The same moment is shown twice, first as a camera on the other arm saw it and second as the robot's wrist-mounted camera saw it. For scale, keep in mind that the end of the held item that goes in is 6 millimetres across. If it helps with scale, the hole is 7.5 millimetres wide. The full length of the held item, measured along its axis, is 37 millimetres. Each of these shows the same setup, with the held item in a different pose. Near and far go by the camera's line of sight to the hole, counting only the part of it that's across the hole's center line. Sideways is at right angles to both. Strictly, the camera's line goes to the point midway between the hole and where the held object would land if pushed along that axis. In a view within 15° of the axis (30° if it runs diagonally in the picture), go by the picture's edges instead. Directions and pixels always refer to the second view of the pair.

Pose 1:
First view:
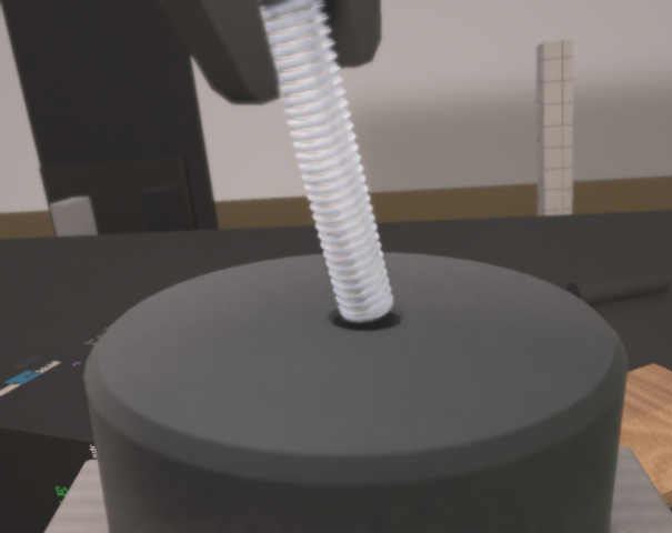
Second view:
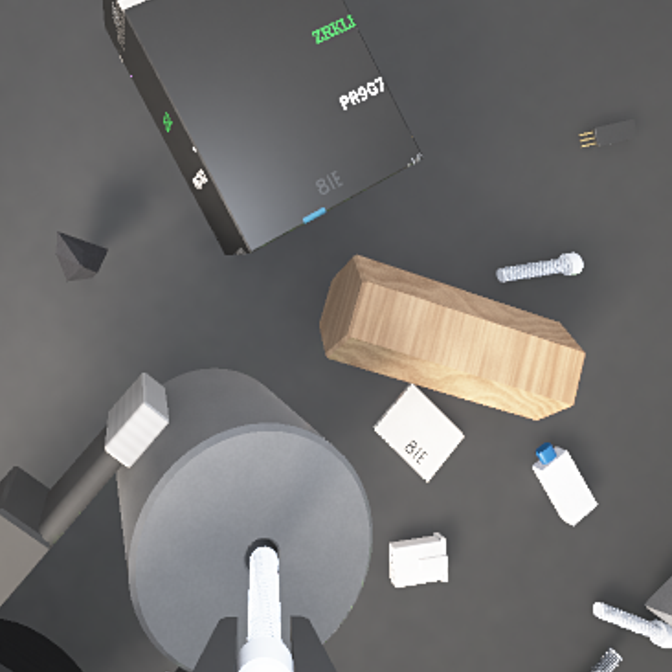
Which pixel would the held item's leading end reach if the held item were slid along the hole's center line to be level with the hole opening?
(262, 557)
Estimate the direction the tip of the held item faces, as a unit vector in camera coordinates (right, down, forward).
[-0.01, 0.02, 1.00]

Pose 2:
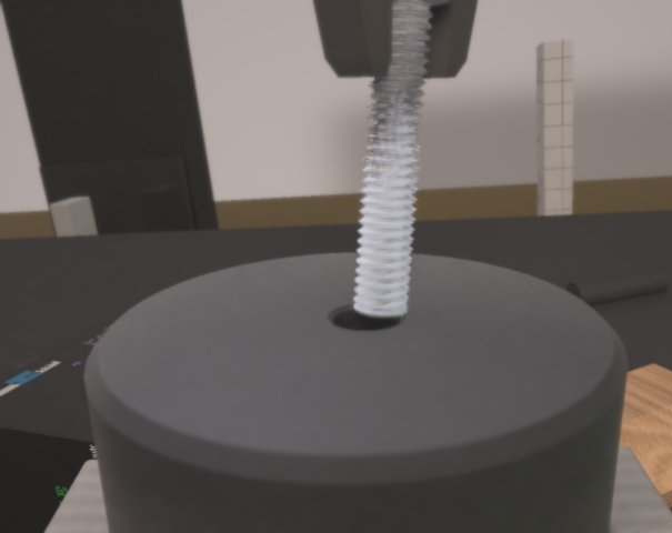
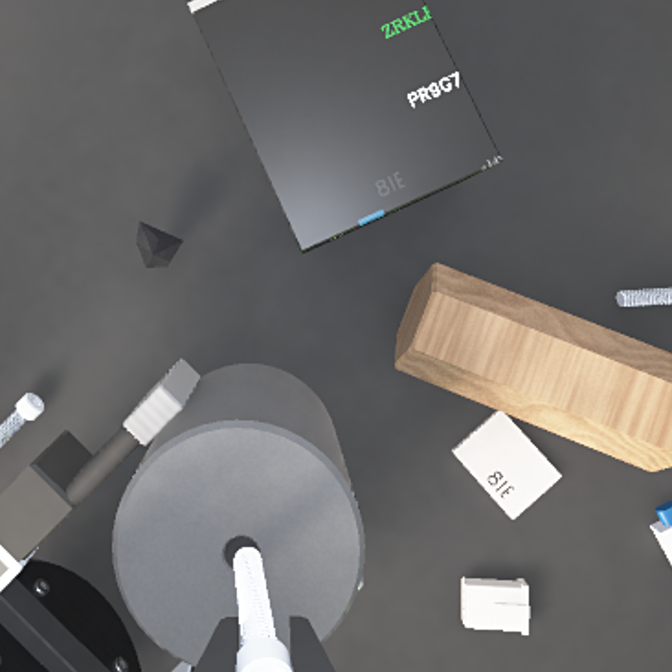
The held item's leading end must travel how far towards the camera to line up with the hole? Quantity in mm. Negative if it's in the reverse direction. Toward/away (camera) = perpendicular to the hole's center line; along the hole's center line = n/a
0.7
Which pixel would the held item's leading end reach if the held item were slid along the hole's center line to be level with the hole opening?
(247, 558)
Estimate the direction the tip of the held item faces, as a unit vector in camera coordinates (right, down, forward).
[-0.11, 0.02, 0.99]

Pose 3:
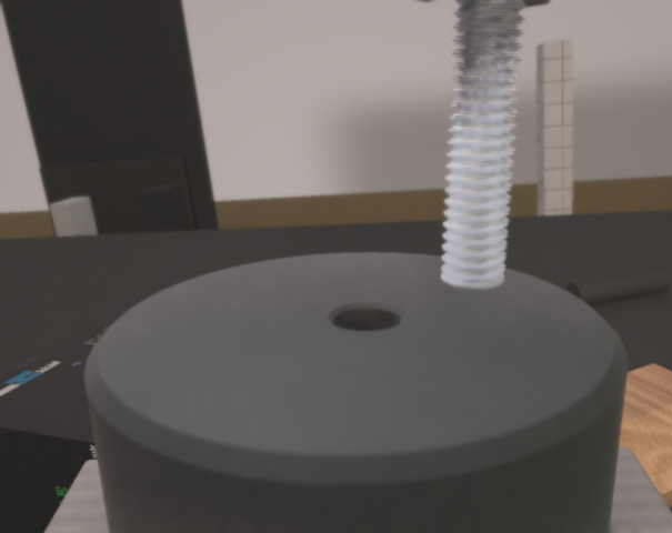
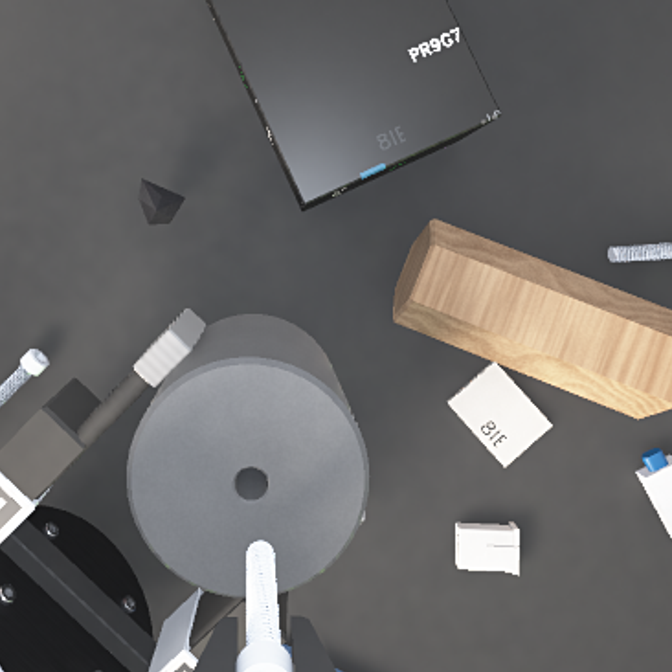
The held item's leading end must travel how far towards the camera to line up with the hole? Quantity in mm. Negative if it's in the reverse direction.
11.9
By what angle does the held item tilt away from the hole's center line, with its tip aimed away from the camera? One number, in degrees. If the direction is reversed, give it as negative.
-1
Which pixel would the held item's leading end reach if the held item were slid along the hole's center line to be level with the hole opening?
(260, 538)
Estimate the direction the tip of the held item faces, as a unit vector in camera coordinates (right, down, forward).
[-0.03, -0.04, 1.00]

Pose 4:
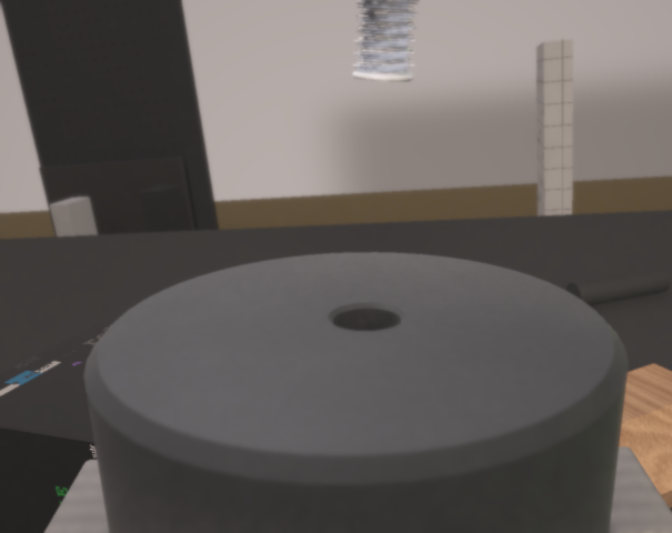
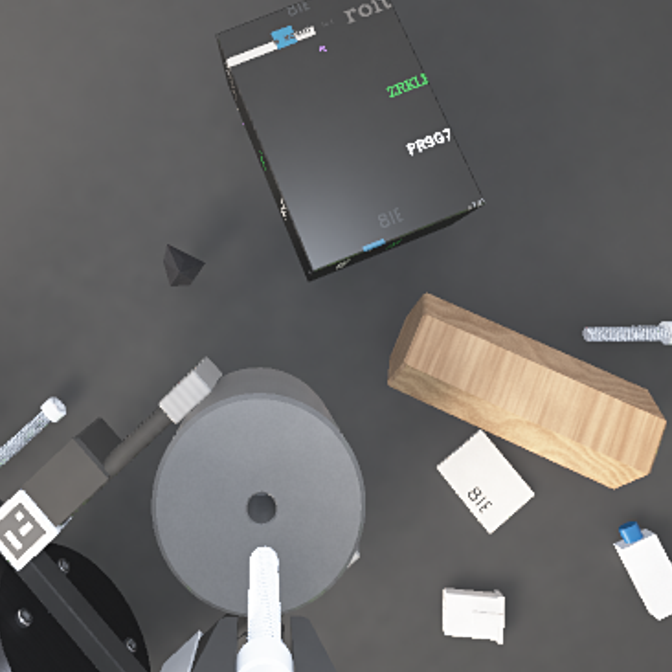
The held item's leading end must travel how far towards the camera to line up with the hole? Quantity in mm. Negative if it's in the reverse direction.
2.3
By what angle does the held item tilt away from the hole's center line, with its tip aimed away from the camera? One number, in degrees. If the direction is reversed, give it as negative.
-6
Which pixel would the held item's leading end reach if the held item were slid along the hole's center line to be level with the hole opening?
(262, 518)
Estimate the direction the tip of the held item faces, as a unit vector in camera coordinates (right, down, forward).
[-0.01, 0.02, 1.00]

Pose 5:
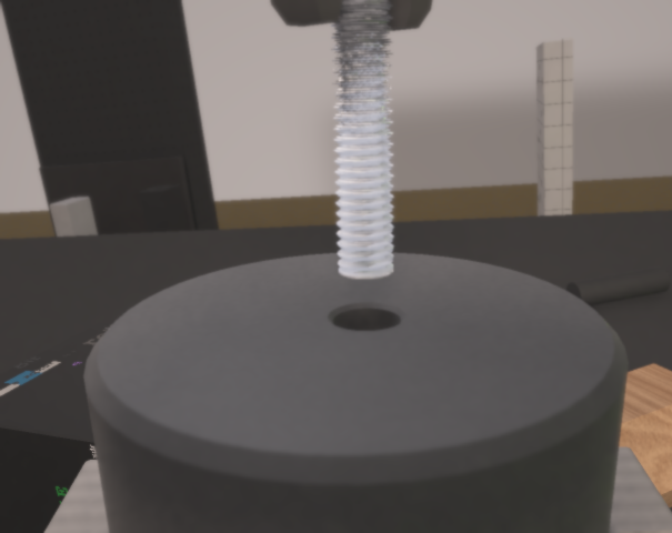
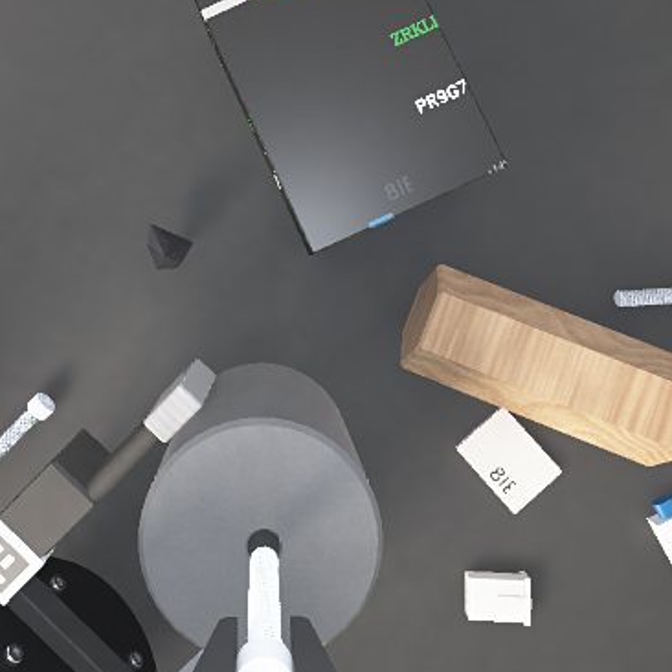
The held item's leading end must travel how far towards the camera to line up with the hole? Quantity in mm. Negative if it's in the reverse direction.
0.0
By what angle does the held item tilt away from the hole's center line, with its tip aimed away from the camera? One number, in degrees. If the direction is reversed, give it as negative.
0
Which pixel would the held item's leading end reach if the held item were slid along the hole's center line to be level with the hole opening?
(263, 547)
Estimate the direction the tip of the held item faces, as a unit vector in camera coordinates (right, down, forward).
[-0.01, 0.02, 1.00]

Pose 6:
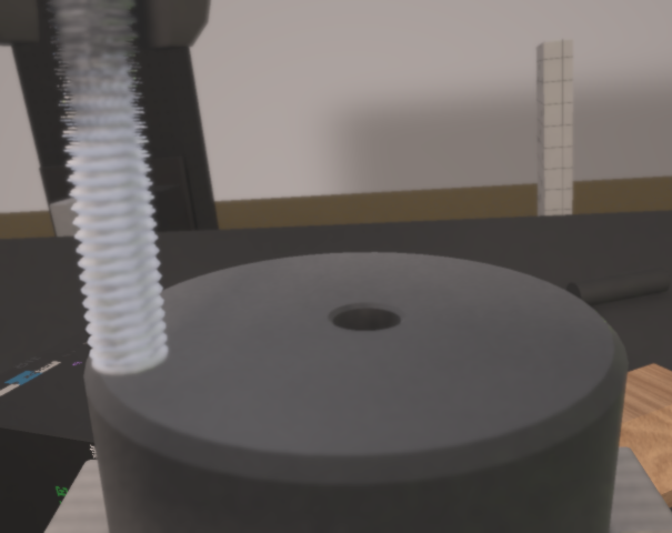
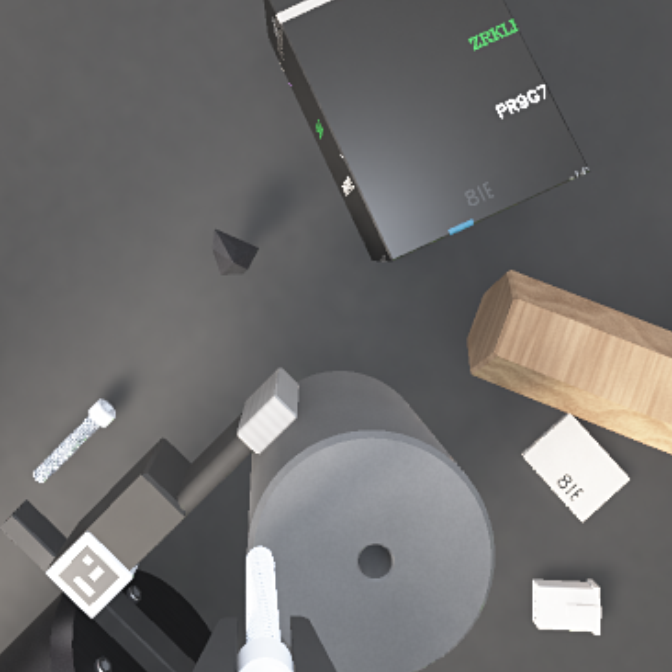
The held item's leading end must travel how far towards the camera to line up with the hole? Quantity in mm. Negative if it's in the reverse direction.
-6.3
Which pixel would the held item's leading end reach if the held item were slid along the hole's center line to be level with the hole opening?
(259, 552)
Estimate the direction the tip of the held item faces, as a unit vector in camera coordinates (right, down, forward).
[-0.03, 0.02, 1.00]
